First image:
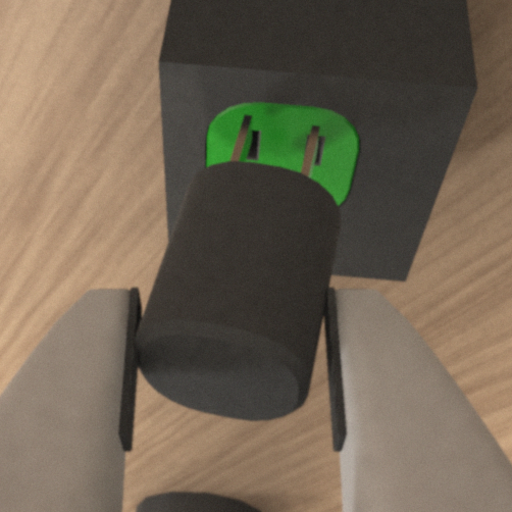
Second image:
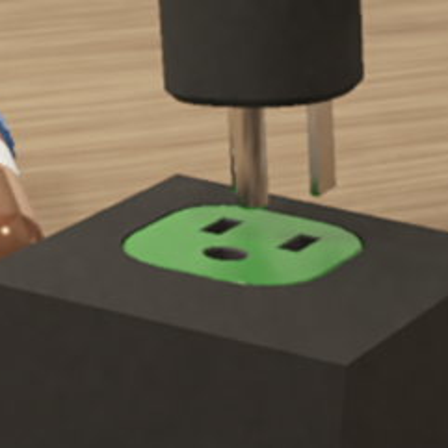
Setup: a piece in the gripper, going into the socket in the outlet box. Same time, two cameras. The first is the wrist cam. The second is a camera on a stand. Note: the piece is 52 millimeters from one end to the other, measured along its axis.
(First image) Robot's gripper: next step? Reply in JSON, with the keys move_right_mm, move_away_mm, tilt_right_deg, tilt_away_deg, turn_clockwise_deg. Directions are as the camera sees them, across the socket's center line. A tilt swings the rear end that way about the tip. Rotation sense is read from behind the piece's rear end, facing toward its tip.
{"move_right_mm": 0.2, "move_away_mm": 8.8, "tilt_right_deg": 8, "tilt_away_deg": 2, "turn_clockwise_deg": 2}
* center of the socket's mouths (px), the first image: (280, 165)
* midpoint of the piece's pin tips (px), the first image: (280, 151)
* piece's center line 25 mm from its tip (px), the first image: (253, 250)
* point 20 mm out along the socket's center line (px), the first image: (275, 242)
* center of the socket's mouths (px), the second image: (244, 243)
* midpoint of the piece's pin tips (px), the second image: (269, 198)
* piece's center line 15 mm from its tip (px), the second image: (264, 97)
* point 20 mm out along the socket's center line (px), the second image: (252, 109)
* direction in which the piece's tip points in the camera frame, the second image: [0.04, 0.94, 0.34]
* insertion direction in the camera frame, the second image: [-0.08, 0.91, 0.41]
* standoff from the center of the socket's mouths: 4.5 mm
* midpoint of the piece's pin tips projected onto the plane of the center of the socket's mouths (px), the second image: (268, 227)
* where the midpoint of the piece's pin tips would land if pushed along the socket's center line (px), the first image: (281, 134)
